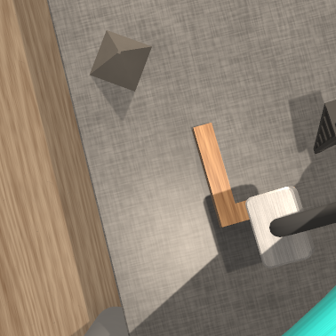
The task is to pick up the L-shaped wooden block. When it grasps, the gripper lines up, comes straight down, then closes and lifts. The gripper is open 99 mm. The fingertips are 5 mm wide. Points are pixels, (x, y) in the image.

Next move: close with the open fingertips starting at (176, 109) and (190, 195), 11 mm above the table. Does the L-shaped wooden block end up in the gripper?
No
